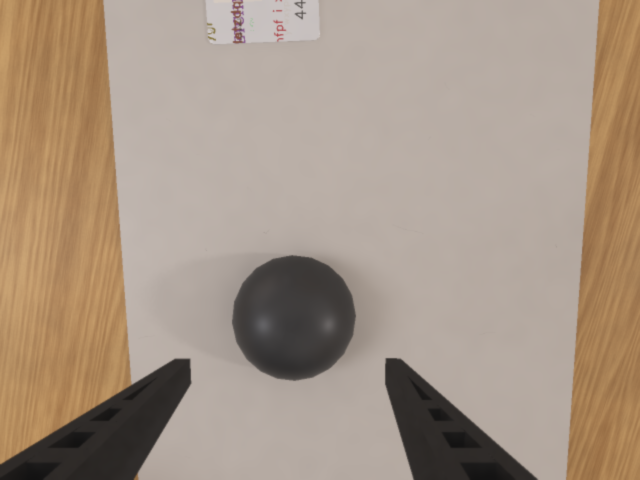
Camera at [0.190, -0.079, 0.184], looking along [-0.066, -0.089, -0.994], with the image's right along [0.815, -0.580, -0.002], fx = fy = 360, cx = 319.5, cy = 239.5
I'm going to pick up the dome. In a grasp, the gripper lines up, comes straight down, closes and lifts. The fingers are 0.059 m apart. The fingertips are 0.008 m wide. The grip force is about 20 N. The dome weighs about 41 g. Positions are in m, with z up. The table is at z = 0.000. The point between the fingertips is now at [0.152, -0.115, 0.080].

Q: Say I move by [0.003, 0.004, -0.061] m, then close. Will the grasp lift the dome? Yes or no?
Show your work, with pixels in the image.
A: Open fingertips: [237, 299] and [362, 299]
Their height above the table: 0.019 m
Way in: clear.
The fingers overlap it by 0.011 m from their tips.
They meet a corner or a slope.
That's too steep for friction to hold.
Answer: No

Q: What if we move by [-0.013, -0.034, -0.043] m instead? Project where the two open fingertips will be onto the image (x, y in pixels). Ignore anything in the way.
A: [251, 402] and [386, 402]

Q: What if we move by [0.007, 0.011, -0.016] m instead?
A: [203, 313] and [374, 313]

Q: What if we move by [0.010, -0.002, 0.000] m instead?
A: [220, 356] and [415, 356]

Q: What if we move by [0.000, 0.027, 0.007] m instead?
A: [122, 308] and [335, 308]

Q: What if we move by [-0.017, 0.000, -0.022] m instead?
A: [175, 368] and [335, 368]
